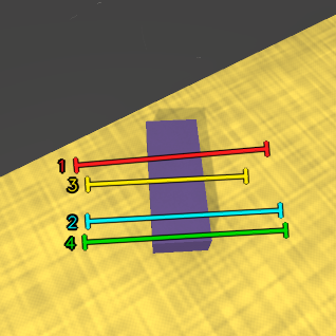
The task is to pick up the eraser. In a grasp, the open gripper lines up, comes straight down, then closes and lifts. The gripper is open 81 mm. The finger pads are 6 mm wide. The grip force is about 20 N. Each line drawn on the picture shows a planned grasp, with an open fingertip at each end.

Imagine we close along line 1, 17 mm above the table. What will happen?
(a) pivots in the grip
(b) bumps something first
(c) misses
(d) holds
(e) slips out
c
